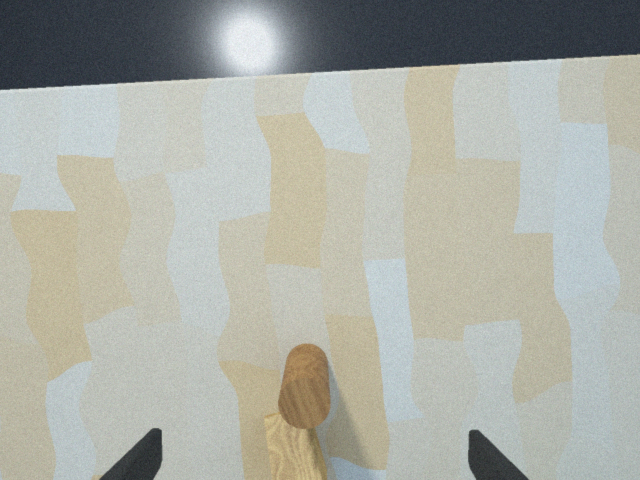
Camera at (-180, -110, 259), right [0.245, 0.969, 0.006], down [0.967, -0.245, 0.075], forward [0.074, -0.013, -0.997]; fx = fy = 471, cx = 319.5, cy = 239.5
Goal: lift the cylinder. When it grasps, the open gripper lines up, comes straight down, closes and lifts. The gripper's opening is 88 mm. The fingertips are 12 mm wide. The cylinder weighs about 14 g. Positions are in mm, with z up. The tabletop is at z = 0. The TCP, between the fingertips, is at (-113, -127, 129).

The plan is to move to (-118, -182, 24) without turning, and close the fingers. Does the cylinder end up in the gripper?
No.

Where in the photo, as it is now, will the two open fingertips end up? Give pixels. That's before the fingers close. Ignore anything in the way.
(122, 357) and (295, 358)

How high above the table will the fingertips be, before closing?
24 mm

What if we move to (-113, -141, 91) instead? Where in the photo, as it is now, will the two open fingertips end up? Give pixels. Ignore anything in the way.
(161, 401) and (400, 402)

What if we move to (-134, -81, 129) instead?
(301, 334) and (611, 336)

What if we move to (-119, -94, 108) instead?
(274, 372) and (541, 373)

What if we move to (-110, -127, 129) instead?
(164, 452) and (470, 453)

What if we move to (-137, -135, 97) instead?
(151, 339) and (402, 341)

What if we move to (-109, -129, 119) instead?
(170, 443) and (455, 444)

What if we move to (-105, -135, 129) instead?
(143, 476) and (448, 477)
